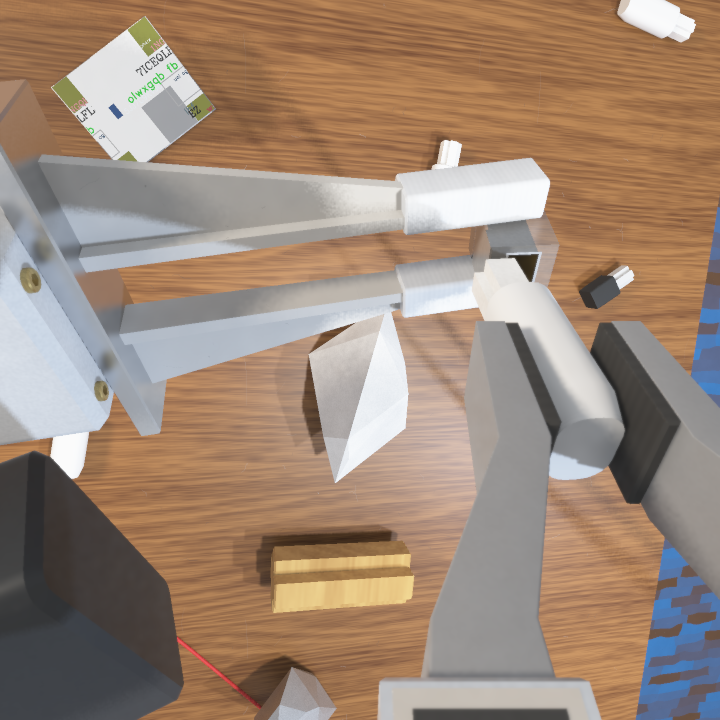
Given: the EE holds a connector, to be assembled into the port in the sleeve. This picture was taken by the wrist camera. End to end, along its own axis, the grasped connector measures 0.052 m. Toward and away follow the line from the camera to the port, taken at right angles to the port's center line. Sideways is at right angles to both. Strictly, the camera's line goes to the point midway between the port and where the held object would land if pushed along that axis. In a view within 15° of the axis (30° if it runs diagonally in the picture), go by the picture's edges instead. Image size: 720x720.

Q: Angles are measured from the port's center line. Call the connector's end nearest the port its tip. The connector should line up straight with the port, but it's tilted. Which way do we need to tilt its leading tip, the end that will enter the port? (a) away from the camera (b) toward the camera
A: b
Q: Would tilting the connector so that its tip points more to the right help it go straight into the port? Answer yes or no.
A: yes
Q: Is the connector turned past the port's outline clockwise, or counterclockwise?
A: clockwise
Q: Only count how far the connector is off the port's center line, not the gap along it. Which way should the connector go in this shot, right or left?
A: It should go right.
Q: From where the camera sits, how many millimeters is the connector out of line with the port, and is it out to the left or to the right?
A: 5 mm, to the left
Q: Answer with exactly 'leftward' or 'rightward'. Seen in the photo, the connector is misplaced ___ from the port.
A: leftward
